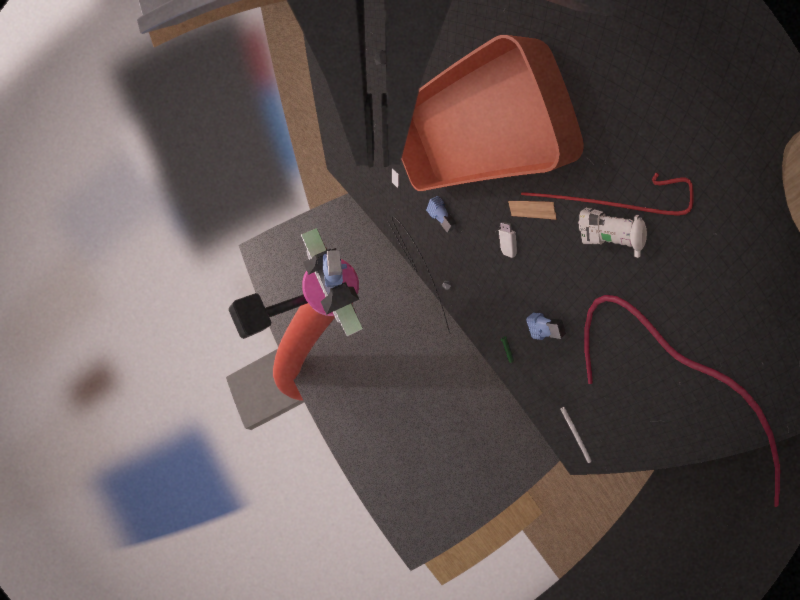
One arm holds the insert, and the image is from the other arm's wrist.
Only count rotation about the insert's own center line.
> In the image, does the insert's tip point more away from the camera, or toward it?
toward
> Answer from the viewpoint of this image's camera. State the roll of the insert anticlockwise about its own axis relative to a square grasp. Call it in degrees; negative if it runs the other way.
-19
